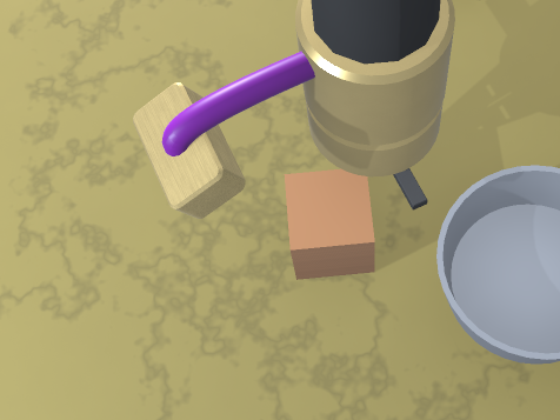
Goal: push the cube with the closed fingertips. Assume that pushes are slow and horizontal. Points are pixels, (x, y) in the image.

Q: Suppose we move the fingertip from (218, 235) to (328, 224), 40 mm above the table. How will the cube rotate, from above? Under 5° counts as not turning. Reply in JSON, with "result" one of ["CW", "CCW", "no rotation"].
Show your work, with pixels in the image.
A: In the image, it goes mostly right.
The center of mass is at (330, 224). Projected to the push's height, it's at (329, 213).
The push's line passes below the center of mass.
Pushing right, below the center of mass, turns it counterclockwise.
Answer: {"result": "CCW"}
